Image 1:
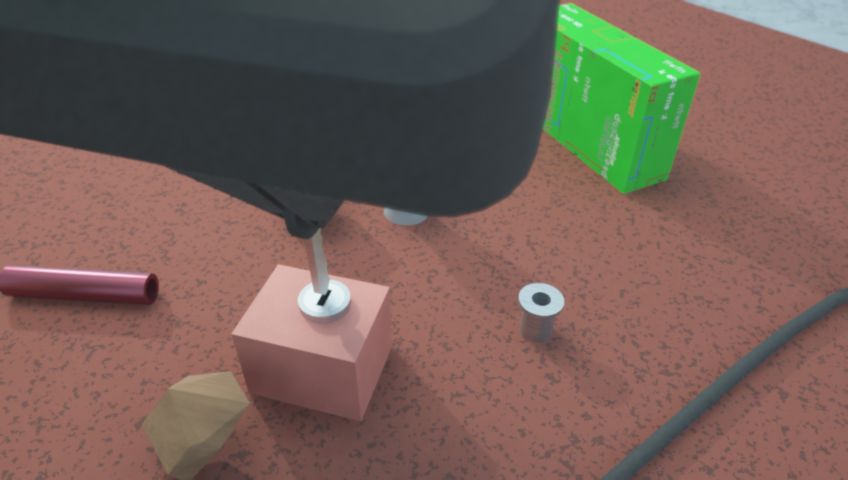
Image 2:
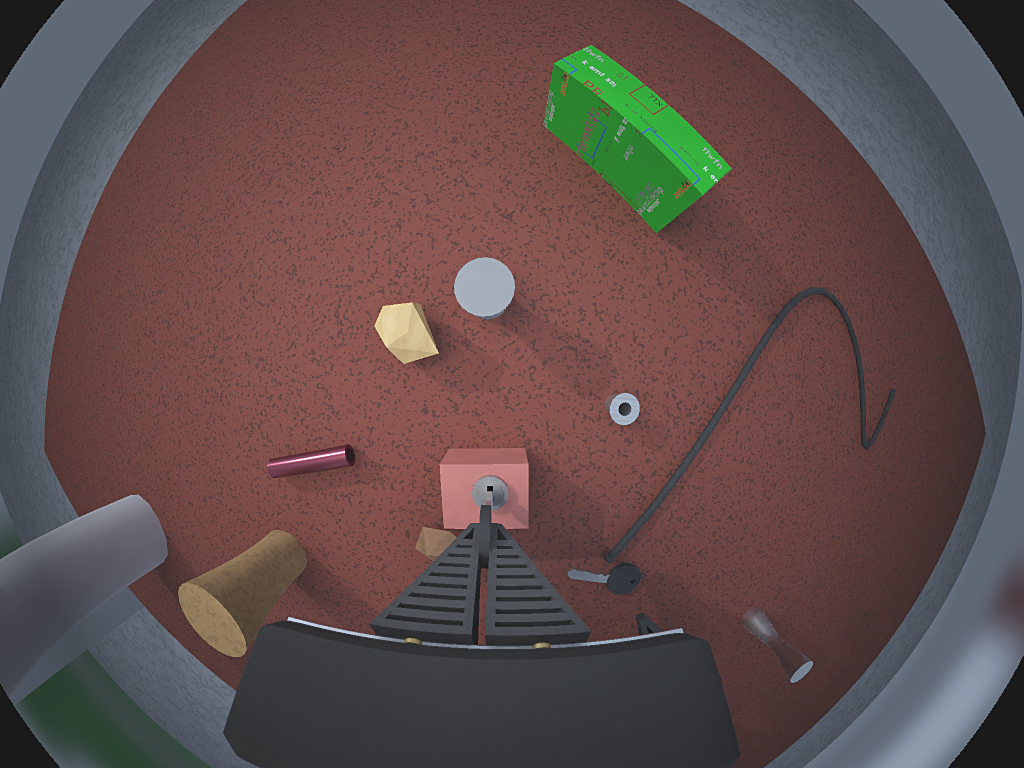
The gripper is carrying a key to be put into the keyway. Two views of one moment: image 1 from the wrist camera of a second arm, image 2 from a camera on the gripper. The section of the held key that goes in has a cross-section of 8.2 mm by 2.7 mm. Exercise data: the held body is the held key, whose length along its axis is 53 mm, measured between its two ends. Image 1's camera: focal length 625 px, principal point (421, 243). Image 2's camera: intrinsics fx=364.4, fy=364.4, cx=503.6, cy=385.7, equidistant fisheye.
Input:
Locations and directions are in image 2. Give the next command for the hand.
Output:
It's lined up and straight, so slide it straight in.
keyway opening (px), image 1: (324, 297)
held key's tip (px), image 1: (323, 291)
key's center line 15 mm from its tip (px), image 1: (318, 259)
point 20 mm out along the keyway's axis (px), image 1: (318, 254)
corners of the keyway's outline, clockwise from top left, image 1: (324, 288), (332, 290), (323, 306), (315, 305)
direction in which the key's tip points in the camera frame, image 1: [0.00, 0.75, 0.67]
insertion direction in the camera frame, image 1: [0.00, 0.76, 0.65]
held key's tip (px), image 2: (489, 496)
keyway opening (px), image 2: (490, 494)
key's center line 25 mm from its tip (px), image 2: (487, 518)
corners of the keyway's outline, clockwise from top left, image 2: (487, 486), (492, 486), (493, 501), (487, 501)
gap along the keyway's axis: 3.1 mm
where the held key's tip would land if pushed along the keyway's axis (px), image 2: (490, 494)
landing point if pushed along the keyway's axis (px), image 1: (324, 297)
